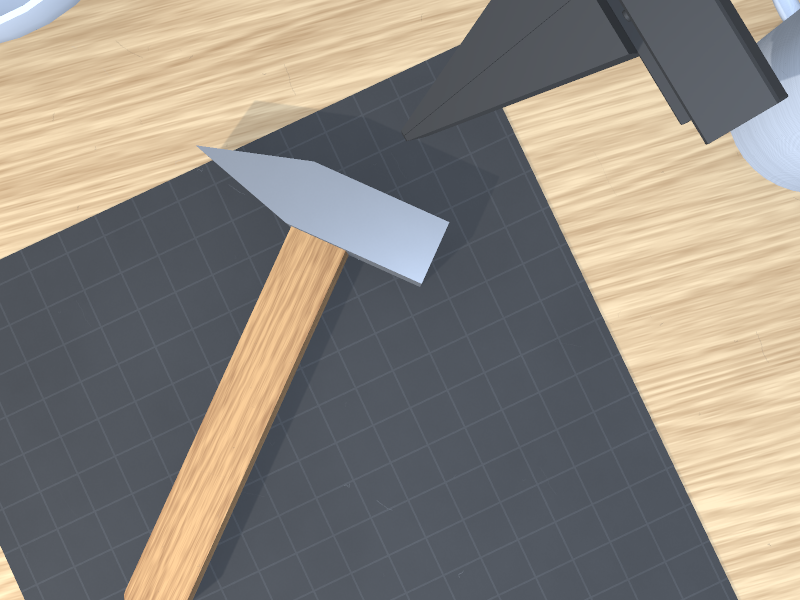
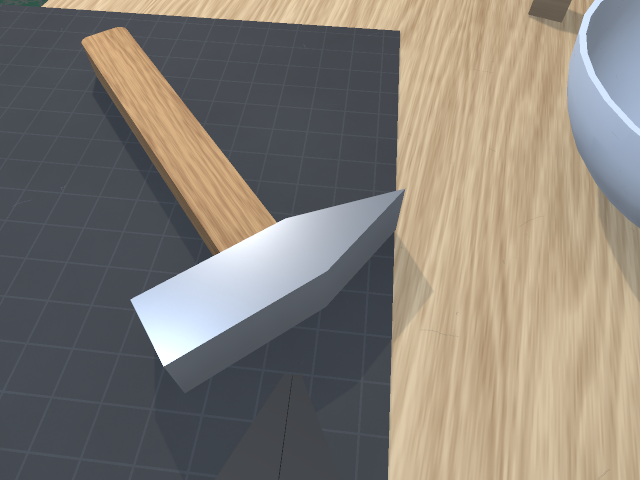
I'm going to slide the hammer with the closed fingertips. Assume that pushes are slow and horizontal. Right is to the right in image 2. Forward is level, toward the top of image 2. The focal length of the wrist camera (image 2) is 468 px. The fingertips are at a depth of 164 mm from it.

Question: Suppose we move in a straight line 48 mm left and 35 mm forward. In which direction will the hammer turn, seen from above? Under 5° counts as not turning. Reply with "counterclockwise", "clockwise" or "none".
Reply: clockwise
